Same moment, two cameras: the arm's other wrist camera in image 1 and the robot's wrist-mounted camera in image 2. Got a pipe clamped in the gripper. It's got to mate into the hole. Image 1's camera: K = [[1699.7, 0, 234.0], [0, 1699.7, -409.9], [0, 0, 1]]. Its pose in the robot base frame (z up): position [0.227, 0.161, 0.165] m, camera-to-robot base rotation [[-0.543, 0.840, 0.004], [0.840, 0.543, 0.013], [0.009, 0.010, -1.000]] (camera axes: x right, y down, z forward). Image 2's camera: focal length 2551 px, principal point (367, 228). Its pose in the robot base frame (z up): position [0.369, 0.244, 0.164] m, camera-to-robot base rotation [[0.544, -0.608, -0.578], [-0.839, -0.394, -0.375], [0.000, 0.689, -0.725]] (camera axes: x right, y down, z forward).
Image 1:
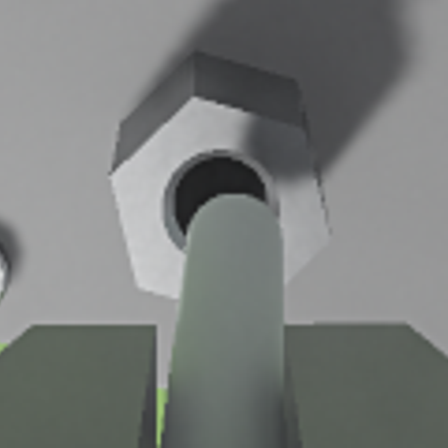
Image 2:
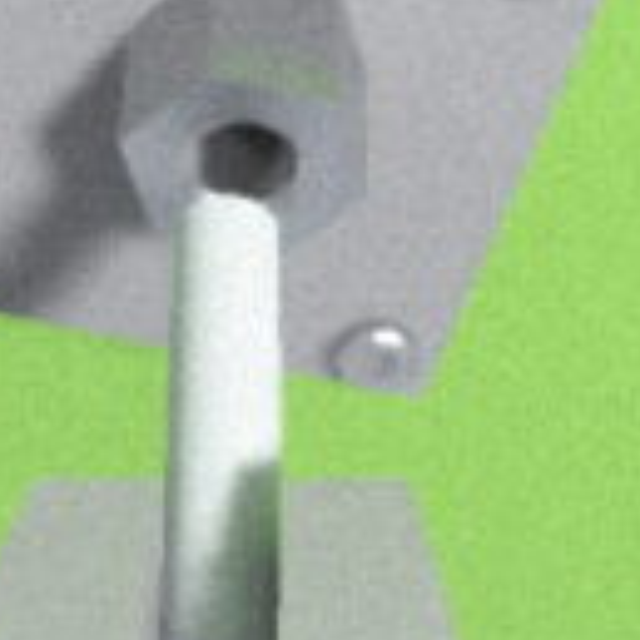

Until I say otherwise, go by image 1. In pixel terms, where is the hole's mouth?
(220, 208)
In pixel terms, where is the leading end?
(234, 241)
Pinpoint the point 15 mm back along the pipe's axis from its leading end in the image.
(229, 331)
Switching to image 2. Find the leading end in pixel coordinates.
(225, 234)
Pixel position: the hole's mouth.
(244, 170)
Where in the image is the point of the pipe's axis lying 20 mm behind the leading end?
(222, 467)
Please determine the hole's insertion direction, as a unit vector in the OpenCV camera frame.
[0.00, -0.69, 0.72]
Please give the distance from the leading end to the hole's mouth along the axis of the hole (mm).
6.3
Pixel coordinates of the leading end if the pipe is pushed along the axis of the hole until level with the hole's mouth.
(229, 169)
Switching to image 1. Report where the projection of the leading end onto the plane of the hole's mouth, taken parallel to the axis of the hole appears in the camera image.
(234, 209)
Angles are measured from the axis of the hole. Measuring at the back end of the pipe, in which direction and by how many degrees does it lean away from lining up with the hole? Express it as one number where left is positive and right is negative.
+2°
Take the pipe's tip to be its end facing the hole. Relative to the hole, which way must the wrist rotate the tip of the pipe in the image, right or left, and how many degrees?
Left, 2 degrees
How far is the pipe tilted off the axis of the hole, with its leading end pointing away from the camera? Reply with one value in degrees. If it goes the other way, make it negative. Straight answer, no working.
1
